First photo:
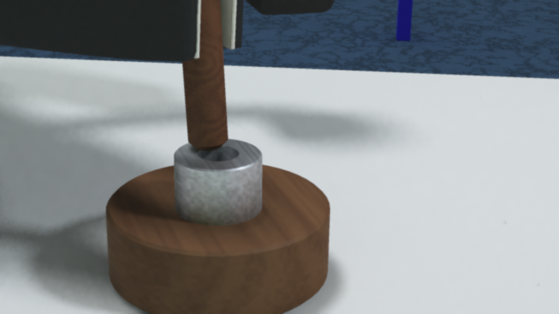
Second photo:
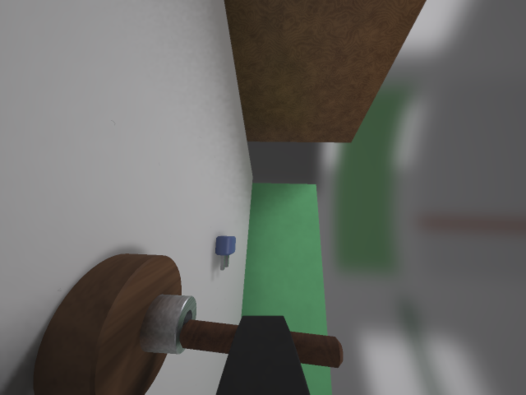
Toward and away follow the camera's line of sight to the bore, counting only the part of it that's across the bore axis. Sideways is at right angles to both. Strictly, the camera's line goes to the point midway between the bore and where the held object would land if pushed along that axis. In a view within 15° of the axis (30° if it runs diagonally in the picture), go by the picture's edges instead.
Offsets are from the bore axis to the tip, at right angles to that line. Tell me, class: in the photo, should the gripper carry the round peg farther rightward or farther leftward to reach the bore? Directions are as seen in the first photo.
It should carry it farther rightward.
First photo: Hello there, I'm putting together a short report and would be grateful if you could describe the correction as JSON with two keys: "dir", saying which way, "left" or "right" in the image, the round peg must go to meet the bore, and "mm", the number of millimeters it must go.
{"dir": "right", "mm": 2.4}
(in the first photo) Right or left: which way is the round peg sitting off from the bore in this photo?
left
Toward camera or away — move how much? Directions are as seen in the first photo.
4.4 mm toward the camera.
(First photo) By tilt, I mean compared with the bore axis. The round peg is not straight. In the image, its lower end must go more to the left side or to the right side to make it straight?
left
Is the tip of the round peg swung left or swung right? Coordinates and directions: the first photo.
It's swung right.
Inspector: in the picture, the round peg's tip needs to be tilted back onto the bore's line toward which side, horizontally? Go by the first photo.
Left
